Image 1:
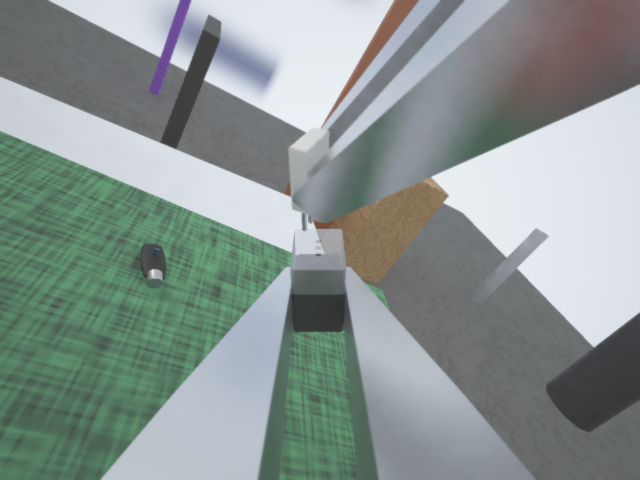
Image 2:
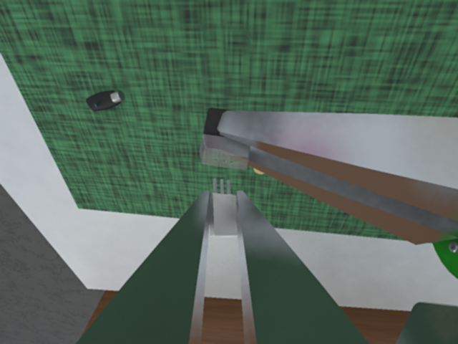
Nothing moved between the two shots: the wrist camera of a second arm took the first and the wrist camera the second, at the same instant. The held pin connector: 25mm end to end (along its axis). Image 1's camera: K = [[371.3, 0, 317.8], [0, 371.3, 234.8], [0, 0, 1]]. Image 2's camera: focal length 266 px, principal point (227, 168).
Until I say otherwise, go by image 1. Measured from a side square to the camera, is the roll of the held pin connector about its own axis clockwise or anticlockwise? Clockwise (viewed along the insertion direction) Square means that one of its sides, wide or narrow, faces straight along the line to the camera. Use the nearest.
clockwise

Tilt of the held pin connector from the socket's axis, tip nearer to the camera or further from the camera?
further

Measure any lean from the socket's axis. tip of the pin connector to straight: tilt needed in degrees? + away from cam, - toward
-11.6°

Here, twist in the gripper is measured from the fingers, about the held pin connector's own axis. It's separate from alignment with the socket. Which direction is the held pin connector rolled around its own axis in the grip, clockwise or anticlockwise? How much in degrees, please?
clockwise, 27.3 degrees

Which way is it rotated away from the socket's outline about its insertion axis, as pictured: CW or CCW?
CW

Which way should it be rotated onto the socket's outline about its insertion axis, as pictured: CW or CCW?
CCW
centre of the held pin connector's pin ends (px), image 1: (310, 222)
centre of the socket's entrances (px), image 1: (318, 247)
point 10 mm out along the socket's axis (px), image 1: (318, 216)
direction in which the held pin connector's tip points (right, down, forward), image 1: [0.00, 0.74, 0.67]
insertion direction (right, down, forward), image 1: [0.00, 0.86, 0.51]
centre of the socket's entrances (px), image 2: (224, 161)
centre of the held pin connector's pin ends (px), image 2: (221, 179)
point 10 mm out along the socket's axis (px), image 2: (220, 181)
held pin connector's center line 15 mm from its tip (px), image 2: (223, 212)
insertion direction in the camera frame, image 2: [0.14, -0.92, 0.37]
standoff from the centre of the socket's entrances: 8.2 mm
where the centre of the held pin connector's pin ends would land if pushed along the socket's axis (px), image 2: (224, 162)
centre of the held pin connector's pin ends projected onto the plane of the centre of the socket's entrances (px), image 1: (311, 247)
